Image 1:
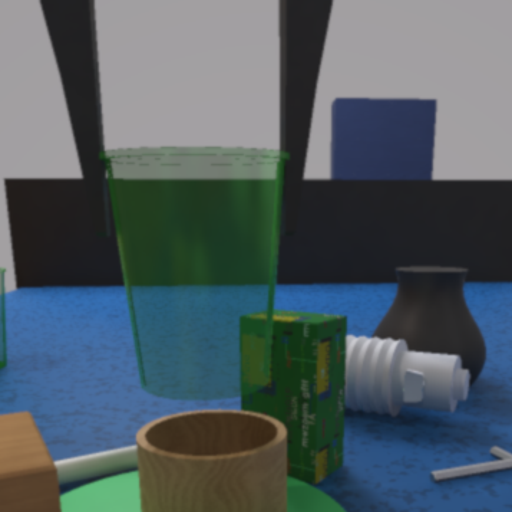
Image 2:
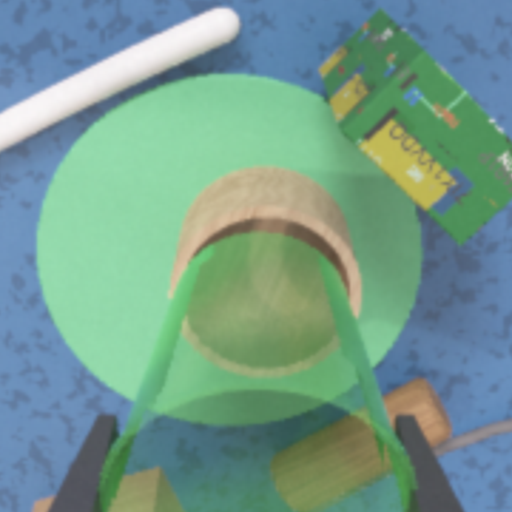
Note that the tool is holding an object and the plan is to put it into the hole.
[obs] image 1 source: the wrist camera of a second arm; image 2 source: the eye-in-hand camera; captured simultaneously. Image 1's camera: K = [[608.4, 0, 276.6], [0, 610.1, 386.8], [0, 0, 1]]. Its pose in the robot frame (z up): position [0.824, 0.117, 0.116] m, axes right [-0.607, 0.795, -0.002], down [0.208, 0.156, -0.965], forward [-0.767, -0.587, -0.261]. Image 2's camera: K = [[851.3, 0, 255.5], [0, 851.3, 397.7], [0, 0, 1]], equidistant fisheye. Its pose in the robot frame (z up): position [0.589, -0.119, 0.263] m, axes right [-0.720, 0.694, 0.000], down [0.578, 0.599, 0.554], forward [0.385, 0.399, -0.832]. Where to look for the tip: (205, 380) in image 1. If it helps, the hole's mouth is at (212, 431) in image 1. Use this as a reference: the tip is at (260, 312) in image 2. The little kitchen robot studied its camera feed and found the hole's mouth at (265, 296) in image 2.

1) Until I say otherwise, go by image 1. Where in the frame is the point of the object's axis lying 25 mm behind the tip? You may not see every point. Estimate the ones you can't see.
(202, 315)
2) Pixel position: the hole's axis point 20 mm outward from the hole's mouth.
(210, 380)
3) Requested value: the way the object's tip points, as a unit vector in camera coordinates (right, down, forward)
[0.01, 0.96, 0.30]
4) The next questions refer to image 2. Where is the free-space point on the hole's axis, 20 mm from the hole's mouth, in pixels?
(266, 329)
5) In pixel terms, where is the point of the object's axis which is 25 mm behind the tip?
(259, 362)
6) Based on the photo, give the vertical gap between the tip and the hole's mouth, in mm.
19
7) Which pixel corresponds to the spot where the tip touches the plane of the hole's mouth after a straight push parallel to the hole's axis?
(259, 281)
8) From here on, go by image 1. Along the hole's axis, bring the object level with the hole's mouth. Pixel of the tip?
(207, 427)
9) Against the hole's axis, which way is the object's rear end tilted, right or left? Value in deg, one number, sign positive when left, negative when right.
+0.5
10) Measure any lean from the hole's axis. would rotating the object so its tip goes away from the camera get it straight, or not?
no
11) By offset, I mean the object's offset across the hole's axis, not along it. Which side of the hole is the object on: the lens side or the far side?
the far side
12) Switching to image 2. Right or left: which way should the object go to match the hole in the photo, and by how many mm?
Right, 2 mm
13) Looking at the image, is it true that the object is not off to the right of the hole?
Yes
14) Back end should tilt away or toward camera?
toward
